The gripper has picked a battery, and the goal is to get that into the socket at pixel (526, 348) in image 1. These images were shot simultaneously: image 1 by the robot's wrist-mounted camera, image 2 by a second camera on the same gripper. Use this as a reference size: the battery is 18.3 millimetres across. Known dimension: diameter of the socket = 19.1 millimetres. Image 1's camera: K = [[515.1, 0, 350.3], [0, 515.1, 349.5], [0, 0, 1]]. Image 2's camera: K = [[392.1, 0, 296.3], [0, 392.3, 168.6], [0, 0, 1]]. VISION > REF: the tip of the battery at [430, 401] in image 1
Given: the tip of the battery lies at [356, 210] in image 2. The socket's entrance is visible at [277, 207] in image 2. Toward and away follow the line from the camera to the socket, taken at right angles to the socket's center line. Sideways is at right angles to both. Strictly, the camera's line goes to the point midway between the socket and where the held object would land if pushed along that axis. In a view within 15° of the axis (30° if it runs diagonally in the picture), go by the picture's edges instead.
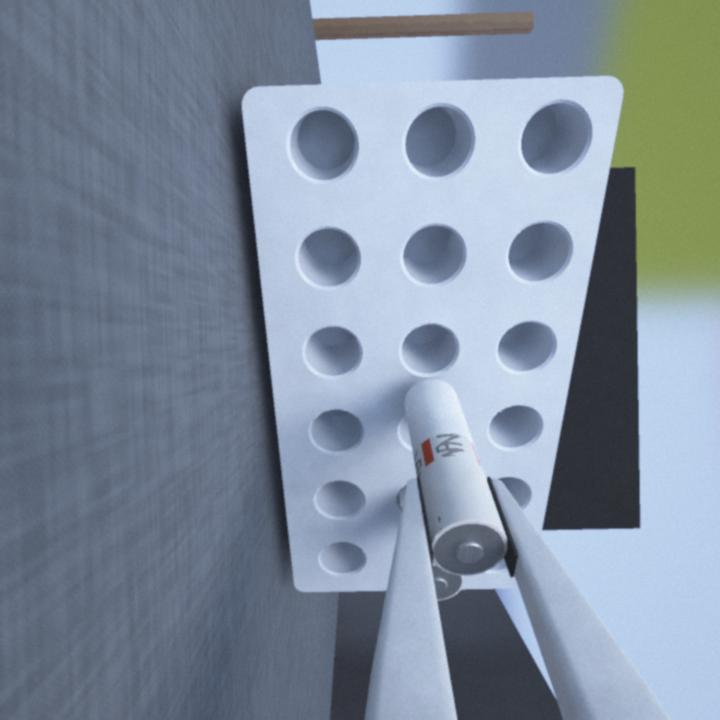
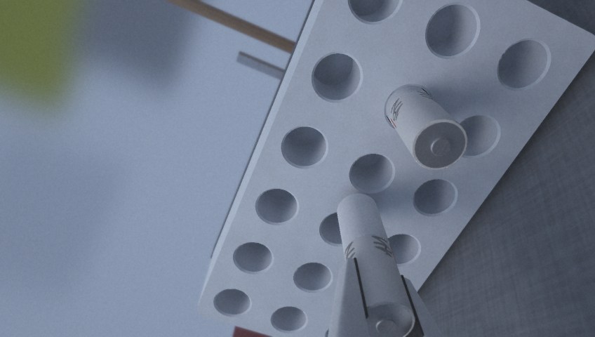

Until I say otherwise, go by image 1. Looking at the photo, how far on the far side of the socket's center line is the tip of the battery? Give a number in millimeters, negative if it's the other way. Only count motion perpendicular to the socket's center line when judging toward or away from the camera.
0.8

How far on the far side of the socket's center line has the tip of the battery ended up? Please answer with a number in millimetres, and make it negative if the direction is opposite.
0.8
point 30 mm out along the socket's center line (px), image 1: [557, 394]
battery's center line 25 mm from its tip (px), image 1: [442, 445]
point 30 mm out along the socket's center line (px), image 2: [273, 246]
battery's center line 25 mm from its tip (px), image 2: [365, 244]
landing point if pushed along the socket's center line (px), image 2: [355, 202]
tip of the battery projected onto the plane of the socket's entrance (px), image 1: [428, 391]
